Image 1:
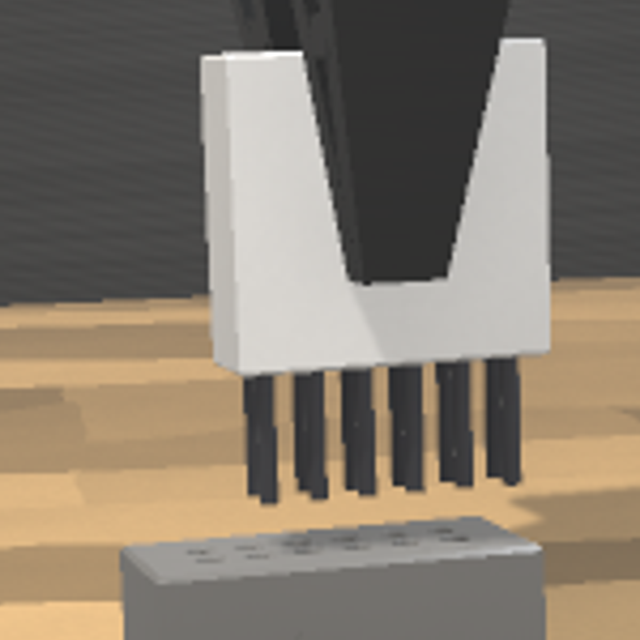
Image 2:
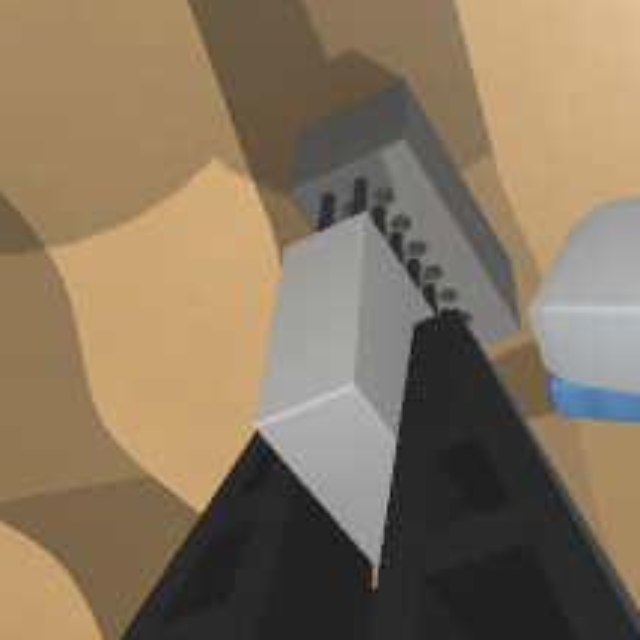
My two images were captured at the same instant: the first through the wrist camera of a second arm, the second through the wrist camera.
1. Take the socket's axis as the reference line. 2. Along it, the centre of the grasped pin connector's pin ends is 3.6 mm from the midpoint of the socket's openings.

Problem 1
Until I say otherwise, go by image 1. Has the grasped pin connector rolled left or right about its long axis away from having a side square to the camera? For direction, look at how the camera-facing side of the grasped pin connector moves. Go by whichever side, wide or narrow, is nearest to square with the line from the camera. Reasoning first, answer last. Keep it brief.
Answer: Across its tip, its midline runs from x=263, y=499 to x=503, y=480
Square to the camera, that would run from x=259, y=494 to x=510, y=485
So it's rolled about 16° right
So: Right
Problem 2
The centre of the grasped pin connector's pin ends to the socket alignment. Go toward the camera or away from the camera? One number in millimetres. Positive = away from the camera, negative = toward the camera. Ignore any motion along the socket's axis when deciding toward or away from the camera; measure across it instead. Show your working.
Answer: Image 1: tip at x=384, y=490, socket at x=326, y=544
Image 2: tip at x=389, y=257, socket at x=410, y=267
Let g be the gap along the axis, d the offset away from image 1's camera, and s the offset to the right in image 1
s ≈ 4.2 mm
In image 1 it looks 3.7 mm out along the axis: 0.98 g + 0.19 d = 3.7
In image 2 it looks -2.0 mm across the axis (right is positive): -0.98 d - 0.22 s = -2.0
Solving: g = 3.6 mm, d = 1.1 mm
So: -1.1
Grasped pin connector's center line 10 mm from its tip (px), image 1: x=379, y=348
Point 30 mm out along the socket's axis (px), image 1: x=311, y=112
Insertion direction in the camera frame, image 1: [0.05, 0.98, 0.19]
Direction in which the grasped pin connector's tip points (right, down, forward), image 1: [0.05, 0.98, 0.19]
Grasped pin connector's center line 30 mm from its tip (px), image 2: x=381, y=498
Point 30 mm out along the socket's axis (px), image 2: x=410, y=495
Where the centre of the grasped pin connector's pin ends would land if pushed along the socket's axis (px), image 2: x=390, y=237
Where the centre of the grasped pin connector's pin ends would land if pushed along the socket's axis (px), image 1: x=386, y=539
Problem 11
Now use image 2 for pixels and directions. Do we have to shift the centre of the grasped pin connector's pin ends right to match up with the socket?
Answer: Yes
